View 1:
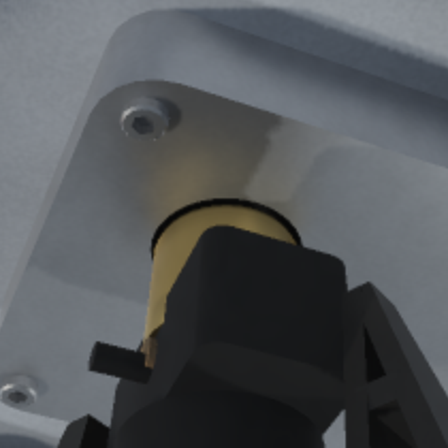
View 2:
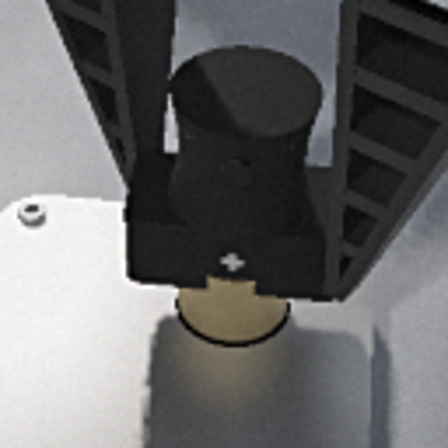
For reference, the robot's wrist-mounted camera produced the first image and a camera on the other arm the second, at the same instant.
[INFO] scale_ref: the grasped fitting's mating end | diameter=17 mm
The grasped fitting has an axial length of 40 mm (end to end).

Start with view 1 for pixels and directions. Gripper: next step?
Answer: It's lined up and straight, so slide it straight in.
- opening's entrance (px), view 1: x=226, y=252
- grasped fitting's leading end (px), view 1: x=226, y=253
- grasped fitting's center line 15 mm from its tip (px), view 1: x=222, y=374
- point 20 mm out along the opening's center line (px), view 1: x=220, y=422
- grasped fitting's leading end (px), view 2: x=232, y=303
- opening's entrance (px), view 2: x=232, y=304
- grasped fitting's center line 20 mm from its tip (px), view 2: x=238, y=208
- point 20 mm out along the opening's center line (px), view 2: x=238, y=209
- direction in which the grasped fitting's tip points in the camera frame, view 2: [-0.03, 0.64, 0.77]
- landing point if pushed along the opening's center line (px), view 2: x=232, y=304
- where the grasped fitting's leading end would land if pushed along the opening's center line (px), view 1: x=226, y=252
